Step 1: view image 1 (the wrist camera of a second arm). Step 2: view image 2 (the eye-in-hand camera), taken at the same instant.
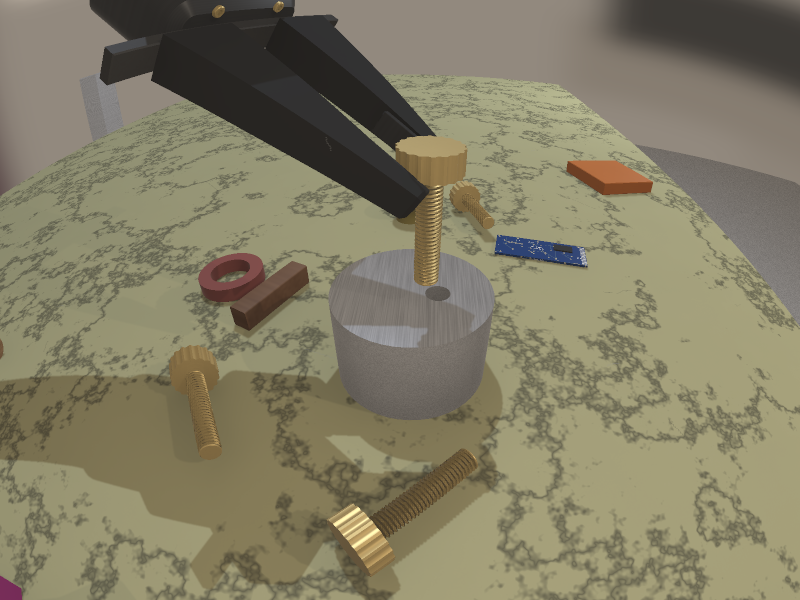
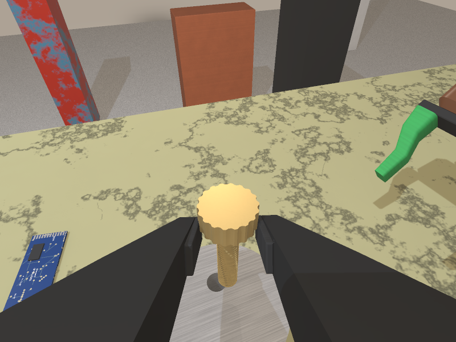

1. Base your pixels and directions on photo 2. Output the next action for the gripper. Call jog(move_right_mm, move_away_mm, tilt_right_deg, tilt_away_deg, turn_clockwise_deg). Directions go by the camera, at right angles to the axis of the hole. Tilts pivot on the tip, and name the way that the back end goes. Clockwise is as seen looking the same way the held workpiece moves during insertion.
jog(-5.8, 3.5, -1, -1, 0)
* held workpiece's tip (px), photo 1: (426, 279)
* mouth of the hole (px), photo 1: (437, 293)
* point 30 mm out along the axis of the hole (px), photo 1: (440, 229)
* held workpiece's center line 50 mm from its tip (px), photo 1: (430, 159)
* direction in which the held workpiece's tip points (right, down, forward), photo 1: [0.00, 0.78, 0.62]
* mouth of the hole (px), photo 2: (216, 282)
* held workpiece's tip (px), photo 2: (227, 278)
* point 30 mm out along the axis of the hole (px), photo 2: (213, 251)
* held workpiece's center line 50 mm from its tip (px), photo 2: (228, 213)
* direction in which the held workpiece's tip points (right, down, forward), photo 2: [0.00, 0.75, 0.66]
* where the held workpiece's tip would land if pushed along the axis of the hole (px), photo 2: (227, 287)
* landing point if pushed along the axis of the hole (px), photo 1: (425, 299)
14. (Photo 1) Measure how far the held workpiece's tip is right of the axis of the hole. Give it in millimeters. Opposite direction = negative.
-5.0
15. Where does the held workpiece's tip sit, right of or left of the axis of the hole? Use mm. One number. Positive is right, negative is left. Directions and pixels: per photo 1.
-5.0
